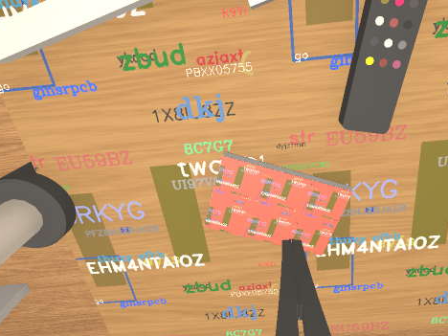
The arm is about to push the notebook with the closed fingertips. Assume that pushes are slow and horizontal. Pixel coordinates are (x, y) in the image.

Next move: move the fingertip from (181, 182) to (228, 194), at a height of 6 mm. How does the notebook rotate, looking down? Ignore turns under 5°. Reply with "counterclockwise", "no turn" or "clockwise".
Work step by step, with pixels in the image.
In the image, it goes mostly right.
The center of mass is at (275, 206).
The push's line passes through the center of mass.
Pushing right, through the center of mass, slides it with almost no turn.
Answer: no turn
